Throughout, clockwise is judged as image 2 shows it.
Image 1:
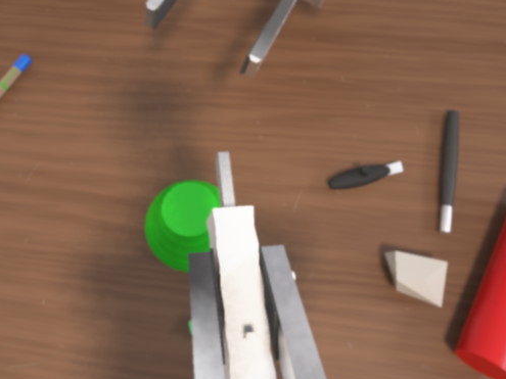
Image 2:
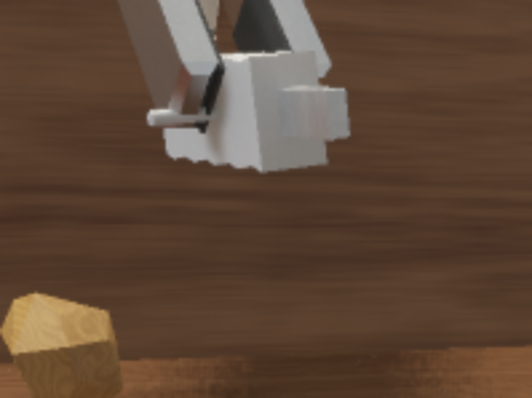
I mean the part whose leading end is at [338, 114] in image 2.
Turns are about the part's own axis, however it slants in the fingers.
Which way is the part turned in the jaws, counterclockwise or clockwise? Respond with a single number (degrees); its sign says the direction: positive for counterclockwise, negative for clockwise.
6

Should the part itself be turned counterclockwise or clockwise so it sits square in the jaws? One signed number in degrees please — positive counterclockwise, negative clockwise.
-6
